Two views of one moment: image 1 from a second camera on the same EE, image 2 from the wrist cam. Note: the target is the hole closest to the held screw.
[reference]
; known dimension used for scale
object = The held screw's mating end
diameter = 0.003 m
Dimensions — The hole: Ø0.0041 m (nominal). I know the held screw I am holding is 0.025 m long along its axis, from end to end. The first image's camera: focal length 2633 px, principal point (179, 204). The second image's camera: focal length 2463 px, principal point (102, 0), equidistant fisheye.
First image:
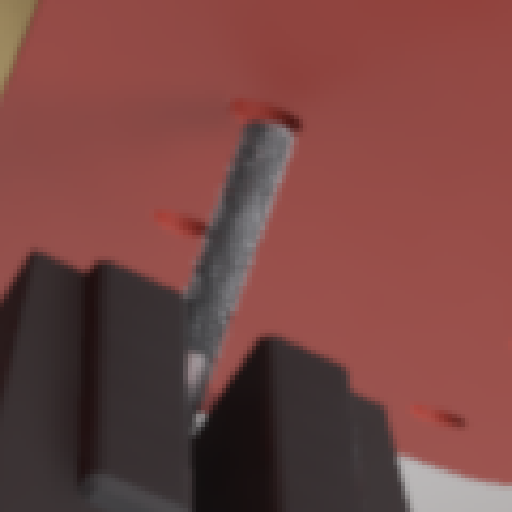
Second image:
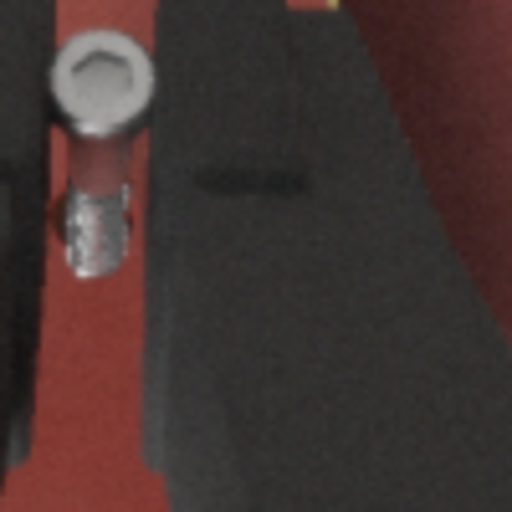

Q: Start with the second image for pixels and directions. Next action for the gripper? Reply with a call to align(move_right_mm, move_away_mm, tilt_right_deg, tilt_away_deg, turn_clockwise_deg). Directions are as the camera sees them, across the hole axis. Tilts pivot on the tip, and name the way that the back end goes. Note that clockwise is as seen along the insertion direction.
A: align(0.1, 2.3, -2, 0, 0)
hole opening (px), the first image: (264, 116)
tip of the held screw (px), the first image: (269, 130)
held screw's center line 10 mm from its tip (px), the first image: (211, 295)
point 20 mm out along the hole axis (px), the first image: (159, 452)
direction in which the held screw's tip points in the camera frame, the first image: [0.32, -0.90, 0.30]
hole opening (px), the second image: (93, 214)
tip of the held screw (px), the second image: (95, 250)
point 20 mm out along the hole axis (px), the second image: (82, 80)
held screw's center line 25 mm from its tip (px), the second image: (102, 80)
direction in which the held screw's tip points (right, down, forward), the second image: [-0.01, 0.37, 0.93]
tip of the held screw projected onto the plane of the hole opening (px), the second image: (95, 258)
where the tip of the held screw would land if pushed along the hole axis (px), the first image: (277, 106)
